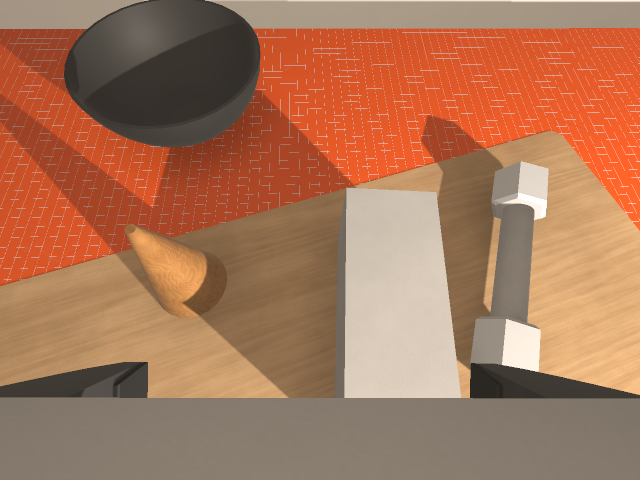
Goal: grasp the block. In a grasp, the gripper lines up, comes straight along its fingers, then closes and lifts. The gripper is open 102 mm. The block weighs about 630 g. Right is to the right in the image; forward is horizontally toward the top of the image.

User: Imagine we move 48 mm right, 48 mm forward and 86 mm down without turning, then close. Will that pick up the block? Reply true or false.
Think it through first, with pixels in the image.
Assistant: Open fingertips: [307, 298] and [470, 299]
Their height above the table: 61 mm
Way in: clear.
The fingers overlap it by 18 mm from their tips.
Width at the pads: 60 mm
Once gripped, the pads press on it head-on.
Weight: about 630 g
Center of mass: [384, 316]
The pads can hold that.
Answer: true
